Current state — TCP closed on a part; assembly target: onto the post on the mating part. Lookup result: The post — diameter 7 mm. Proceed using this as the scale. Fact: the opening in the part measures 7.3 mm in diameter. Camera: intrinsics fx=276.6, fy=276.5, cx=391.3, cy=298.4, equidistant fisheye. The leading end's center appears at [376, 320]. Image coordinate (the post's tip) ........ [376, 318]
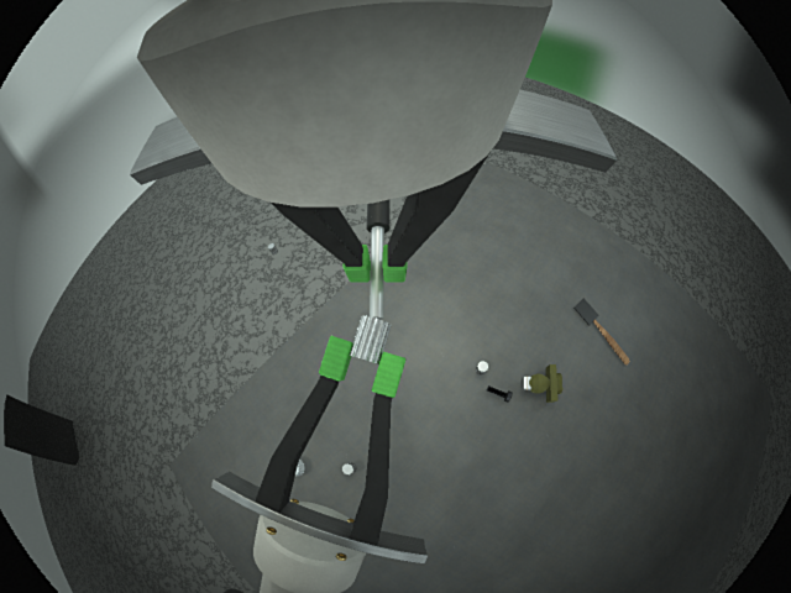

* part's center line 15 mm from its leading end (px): [367, 351]
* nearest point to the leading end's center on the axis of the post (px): [376, 322]
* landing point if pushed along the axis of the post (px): [376, 316]
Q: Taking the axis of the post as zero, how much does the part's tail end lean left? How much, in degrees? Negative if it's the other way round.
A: 16
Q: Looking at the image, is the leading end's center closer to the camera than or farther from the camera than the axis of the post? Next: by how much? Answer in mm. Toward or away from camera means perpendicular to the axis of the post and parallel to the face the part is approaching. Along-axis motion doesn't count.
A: Hard to tell from this view: probably between 17.0 mm closer and 3.0 mm closer. I'd look again from closer, or from another side.
